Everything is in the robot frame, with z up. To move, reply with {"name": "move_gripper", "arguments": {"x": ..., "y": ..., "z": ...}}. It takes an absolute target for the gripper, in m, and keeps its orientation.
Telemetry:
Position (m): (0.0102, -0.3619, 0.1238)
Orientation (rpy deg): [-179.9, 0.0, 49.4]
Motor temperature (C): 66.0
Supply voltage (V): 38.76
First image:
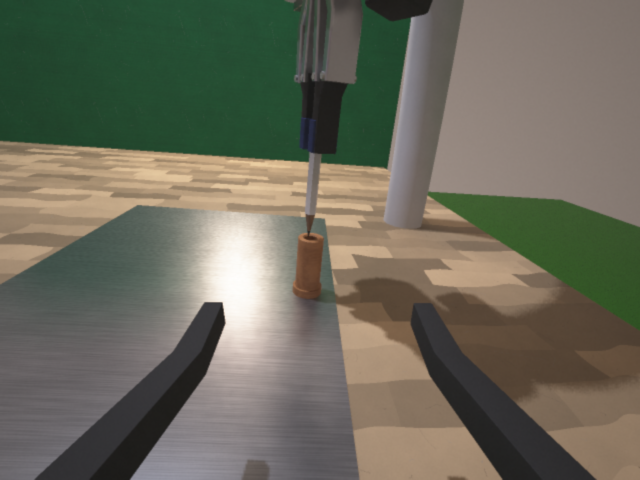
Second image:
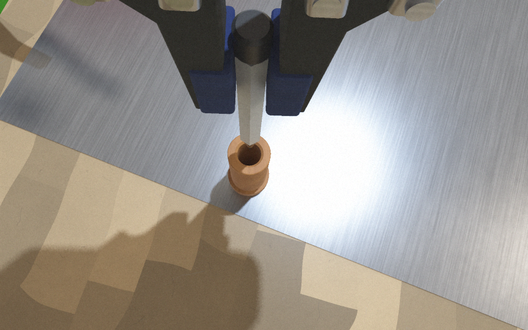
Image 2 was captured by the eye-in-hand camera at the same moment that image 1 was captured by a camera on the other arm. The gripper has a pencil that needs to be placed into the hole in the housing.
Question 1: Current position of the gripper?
(0.0102, -0.3619, 0.1238)
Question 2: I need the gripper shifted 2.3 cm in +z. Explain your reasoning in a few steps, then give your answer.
Now at (0.0102, -0.3619, 0.1238)
Move by (0.0000, 0.0000, 0.0230)
x: 0.0102 + 0.0000 = 0.0102
y: -0.3619 + 0.0000 = -0.3619
z: 0.1238 + 0.0230 = 0.1468
Answer: {"name": "move_gripper", "arguments": {"x": 0.0102, "y": -0.3619, "z": 0.1468}}
